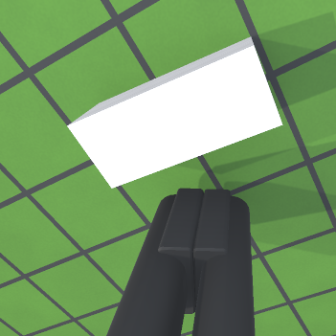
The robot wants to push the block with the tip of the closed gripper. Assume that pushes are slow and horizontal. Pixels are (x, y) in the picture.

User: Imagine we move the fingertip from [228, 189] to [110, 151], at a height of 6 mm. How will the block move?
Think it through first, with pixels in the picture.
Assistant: In the picture, it goes mostly left.
The center of mass is at [181, 112]. Projected to the push's height, it's at [183, 108].
The push's line passes below the center of mass.
Pushing left, below the center of mass, turns it clockwise.
Answer: It slides, and turns clockwise by about 30° (seen from above).
